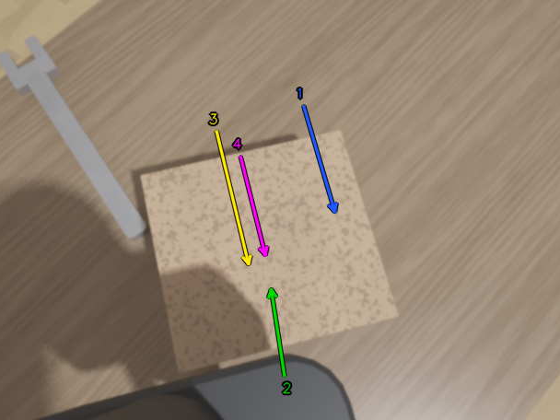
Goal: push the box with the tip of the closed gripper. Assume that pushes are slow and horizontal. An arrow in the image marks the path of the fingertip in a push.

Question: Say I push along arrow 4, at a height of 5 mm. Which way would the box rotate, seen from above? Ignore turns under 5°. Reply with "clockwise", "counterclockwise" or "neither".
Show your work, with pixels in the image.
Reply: The push goes from [240, 156] to [265, 254].
In the image, it goes mostly down.
The center of mass is at [265, 255]. Projected to the push's height, it's at [265, 263].
The push's line passes through the center of mass.
Pushing down, through the center of mass, slides it with almost no turn.
Answer: neither
